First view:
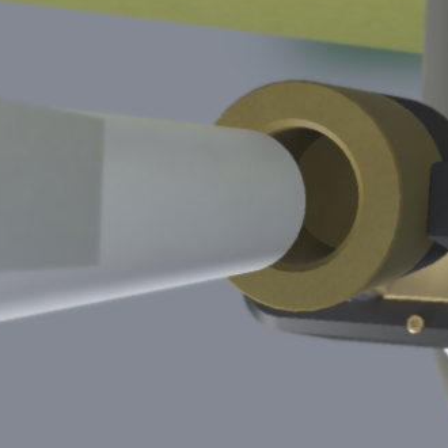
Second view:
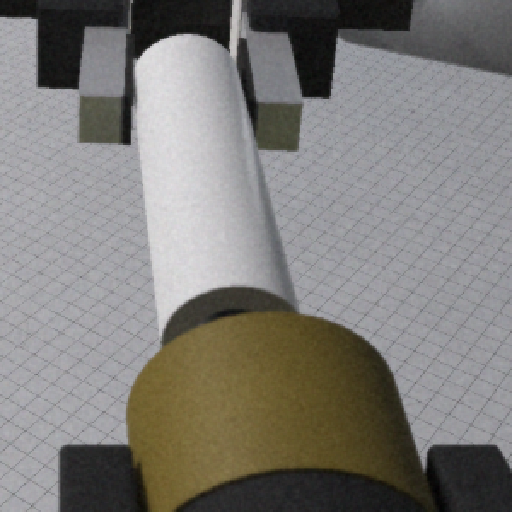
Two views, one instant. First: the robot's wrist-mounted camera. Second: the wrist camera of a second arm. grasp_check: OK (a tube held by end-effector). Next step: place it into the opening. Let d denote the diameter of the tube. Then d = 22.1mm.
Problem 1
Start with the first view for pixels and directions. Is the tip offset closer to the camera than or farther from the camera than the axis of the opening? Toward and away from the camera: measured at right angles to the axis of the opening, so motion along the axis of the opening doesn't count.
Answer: Farther
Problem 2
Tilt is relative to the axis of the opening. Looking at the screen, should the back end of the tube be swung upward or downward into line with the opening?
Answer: downward
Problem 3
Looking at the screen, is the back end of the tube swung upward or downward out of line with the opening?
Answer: upward
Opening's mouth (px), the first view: (291, 195)
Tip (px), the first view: (240, 200)
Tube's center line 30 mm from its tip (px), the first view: (123, 205)
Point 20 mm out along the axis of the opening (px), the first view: (232, 201)
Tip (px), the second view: (232, 341)
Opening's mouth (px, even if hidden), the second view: (260, 409)
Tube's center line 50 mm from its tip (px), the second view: (198, 154)
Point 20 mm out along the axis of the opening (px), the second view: (242, 311)
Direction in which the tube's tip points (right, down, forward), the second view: [0.00, 0.48, -0.88]
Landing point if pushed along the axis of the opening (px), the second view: (244, 408)
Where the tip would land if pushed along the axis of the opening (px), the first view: (278, 196)
